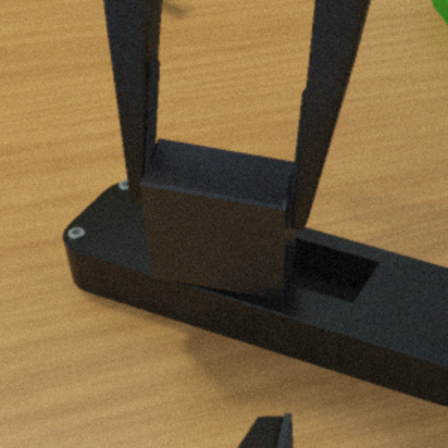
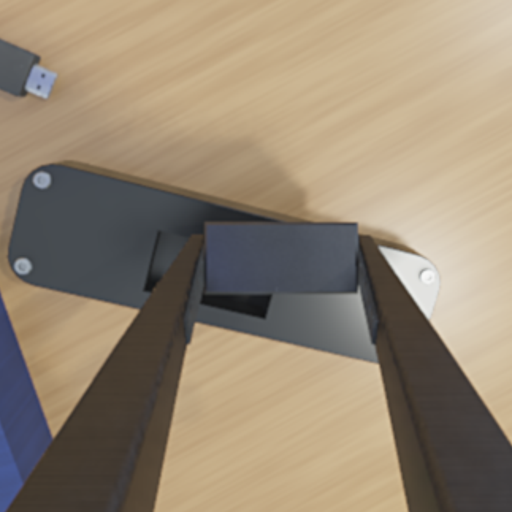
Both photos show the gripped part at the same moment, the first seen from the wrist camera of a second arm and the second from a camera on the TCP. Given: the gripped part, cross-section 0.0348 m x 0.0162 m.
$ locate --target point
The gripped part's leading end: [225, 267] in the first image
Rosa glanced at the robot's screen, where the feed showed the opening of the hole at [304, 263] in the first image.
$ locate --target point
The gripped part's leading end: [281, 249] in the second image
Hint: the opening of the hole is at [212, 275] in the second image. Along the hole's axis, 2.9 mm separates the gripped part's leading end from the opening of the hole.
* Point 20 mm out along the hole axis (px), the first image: [302, 204]
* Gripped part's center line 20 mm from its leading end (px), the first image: [222, 216]
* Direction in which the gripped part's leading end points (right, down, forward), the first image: [-0.11, 0.58, 0.81]
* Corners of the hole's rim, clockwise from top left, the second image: [158, 230], [282, 260], [265, 319], [142, 291]
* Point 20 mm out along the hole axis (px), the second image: [210, 297]
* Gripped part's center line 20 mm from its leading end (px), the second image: [281, 253]
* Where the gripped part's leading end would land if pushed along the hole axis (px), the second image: [280, 247]
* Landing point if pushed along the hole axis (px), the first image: [226, 275]
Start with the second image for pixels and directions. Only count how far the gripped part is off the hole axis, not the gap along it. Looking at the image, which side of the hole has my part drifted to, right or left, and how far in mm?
Right, 19.9 mm
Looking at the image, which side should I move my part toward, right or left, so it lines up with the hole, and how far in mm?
Left, 19.9 mm
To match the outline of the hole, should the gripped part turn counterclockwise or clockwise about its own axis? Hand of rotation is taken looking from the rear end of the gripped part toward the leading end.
Clockwise
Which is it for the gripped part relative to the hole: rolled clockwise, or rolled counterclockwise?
Counterclockwise
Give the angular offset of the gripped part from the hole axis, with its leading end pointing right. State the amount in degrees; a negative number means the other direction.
+4.8
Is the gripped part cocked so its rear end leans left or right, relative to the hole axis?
Left
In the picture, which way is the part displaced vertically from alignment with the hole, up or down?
Up
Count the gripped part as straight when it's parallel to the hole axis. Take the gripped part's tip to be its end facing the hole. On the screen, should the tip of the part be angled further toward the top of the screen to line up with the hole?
Yes
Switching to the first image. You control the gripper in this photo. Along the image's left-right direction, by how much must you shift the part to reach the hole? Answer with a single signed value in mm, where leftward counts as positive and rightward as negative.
-21.3 mm
